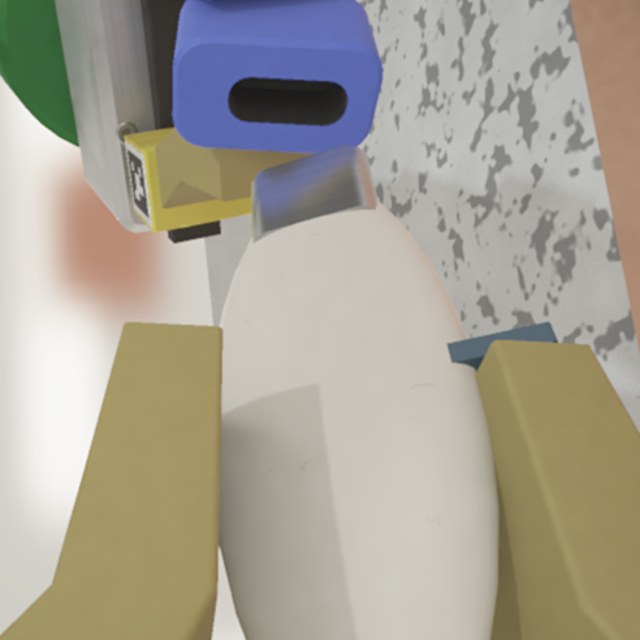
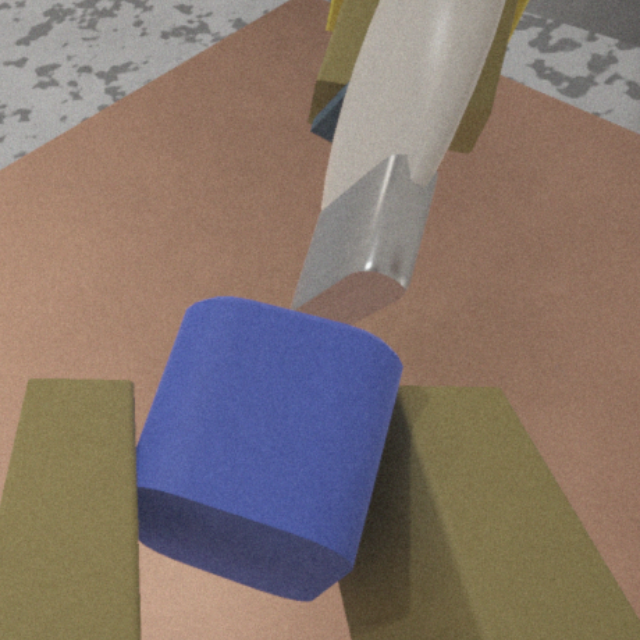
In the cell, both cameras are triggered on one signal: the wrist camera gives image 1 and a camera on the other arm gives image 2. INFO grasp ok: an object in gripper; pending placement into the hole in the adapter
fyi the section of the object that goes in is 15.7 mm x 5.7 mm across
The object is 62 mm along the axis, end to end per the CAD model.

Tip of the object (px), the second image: [343, 305]
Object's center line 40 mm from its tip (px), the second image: [427, 12]
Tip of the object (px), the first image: [308, 174]
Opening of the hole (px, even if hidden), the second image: [277, 390]
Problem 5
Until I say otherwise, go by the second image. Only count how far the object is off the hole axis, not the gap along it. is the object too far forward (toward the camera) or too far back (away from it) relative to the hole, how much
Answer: too far back, 2.8 mm
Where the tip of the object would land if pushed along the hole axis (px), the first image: [303, 126]
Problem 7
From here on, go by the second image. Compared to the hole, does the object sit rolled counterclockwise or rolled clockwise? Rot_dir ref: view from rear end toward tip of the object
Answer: Counterclockwise
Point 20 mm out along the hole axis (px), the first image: [295, 186]
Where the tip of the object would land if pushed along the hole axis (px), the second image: [312, 412]
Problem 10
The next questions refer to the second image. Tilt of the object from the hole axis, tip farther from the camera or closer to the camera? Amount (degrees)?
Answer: 0°
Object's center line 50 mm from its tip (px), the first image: [350, 521]
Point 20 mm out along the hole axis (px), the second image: [331, 214]
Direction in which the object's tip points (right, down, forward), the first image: [0.03, -0.73, 0.68]
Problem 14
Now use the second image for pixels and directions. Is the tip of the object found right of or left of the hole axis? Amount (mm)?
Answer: Right, 3.6 mm
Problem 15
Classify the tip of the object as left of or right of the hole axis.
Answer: Right
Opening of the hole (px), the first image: [287, 102]
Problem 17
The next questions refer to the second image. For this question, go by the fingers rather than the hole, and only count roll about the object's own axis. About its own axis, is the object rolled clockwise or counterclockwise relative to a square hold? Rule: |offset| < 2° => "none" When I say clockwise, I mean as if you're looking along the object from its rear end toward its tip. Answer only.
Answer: Counterclockwise
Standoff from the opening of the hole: 11.8 mm
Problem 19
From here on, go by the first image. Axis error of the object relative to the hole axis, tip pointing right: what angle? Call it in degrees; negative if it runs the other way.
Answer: 0
